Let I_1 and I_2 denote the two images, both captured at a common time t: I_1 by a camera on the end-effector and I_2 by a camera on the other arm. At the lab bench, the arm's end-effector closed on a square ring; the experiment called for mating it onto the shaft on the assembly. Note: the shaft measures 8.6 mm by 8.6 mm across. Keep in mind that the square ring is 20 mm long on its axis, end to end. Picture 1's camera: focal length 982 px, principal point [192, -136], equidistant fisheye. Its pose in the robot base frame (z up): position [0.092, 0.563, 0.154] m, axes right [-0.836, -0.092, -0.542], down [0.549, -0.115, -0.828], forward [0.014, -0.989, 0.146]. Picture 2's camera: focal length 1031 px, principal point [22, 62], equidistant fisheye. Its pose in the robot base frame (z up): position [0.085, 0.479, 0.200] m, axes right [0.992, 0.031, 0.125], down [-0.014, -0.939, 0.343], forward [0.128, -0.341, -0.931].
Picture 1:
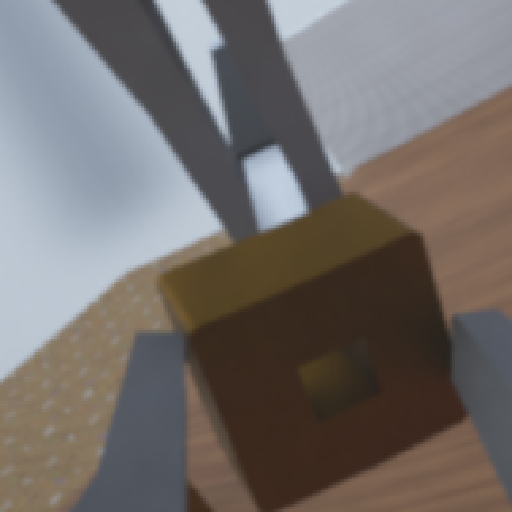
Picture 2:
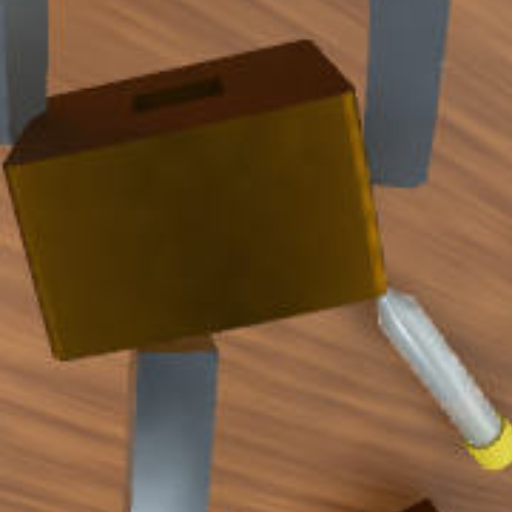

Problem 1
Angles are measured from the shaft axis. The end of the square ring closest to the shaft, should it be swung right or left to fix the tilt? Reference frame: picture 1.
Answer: It should be swung right.
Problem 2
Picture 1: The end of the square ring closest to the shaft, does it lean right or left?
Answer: It leans left.
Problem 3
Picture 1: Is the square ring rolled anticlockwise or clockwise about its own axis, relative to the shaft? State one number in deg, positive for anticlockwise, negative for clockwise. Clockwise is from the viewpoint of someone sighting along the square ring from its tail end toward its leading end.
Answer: -8
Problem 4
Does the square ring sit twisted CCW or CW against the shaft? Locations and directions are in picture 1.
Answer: It sits twisted 8° CW.
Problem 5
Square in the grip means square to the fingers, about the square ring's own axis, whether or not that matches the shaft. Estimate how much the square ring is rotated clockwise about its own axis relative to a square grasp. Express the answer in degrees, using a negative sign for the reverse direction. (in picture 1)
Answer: -17
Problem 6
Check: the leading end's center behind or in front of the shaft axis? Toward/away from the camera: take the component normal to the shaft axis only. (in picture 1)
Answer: behind
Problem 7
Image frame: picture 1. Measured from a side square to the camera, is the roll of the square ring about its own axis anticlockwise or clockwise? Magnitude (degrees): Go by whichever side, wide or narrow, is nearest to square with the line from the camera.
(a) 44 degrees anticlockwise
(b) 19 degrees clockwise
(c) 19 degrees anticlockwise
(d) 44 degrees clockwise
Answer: b
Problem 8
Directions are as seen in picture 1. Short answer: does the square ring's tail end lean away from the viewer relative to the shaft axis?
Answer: no
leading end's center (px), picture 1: [289, 324]
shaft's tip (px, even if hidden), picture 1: [308, 287]
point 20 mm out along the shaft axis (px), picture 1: [329, 356]
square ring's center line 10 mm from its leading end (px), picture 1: [313, 351]
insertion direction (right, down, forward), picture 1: [-0.04, -0.09, 1.00]
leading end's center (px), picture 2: [214, 271]
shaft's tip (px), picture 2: [173, 337]
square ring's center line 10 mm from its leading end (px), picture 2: [196, 184]
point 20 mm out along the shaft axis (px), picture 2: [179, 158]
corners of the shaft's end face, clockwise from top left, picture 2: [129, 324], [205, 322], [219, 351], [138, 353]
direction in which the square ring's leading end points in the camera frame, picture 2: [0.24, 0.96, 0.13]
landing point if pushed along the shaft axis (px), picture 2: [211, 335]
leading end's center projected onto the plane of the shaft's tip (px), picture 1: [283, 299]
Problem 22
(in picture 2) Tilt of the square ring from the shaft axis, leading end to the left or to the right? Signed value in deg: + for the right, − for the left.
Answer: 14
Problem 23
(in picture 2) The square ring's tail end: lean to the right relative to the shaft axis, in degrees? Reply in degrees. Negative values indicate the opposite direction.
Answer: -14
